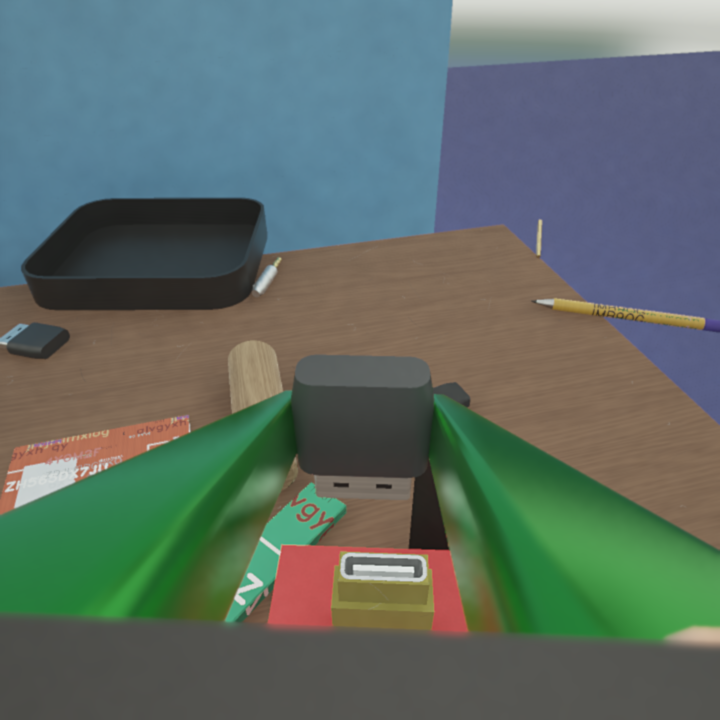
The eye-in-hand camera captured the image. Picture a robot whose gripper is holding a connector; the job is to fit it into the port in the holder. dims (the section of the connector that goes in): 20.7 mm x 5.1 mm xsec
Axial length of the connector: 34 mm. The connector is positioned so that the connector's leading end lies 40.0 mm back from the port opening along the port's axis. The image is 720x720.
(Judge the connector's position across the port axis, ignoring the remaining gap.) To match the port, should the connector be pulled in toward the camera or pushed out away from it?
Pushed out
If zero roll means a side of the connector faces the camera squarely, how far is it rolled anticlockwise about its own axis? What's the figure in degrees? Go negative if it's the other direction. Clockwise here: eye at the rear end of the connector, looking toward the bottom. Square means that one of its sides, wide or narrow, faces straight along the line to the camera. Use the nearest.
-3
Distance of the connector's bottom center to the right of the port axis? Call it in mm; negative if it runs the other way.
-5.4
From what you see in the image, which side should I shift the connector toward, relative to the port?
The right
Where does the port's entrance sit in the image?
x=383, y=567
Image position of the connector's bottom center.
x=363, y=490
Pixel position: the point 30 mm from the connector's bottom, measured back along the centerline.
x=362, y=388
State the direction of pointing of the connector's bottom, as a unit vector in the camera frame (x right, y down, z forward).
[0.01, 0.78, 0.63]
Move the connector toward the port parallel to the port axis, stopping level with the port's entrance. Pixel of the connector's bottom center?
x=363, y=585
